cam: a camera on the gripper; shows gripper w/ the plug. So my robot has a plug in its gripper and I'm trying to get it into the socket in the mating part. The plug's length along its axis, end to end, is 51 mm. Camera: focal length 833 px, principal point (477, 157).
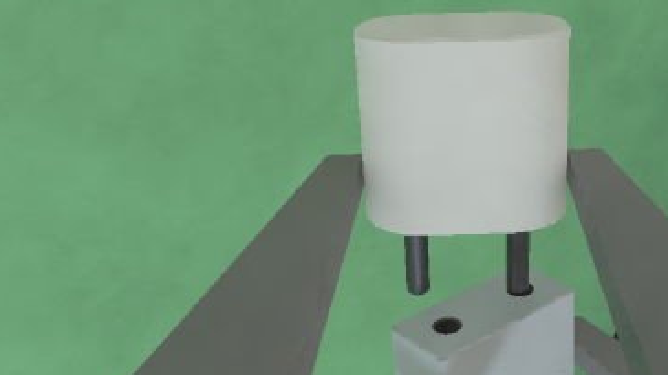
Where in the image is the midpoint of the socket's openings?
(484, 306)
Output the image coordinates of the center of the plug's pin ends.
(468, 289)
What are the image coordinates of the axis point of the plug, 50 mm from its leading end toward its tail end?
(462, 31)
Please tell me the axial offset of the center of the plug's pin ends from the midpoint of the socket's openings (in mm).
5.2 mm
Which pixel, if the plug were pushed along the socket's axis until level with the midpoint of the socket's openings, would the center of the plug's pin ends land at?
(469, 313)
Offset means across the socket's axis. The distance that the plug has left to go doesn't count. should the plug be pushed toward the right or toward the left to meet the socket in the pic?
toward the right
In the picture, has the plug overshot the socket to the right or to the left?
It has overshot to the left.
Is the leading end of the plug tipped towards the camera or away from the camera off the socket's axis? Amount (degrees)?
towards, 1 degree
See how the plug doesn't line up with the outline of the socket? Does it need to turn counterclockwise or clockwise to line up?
counterclockwise
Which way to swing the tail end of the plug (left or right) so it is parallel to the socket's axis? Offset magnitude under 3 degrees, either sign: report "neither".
neither
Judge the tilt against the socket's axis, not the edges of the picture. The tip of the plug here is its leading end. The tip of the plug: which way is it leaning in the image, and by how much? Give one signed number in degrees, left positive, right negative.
2°
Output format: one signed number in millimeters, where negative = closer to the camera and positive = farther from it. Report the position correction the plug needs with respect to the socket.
2.0
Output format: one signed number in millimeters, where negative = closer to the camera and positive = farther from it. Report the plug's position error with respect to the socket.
-2.0
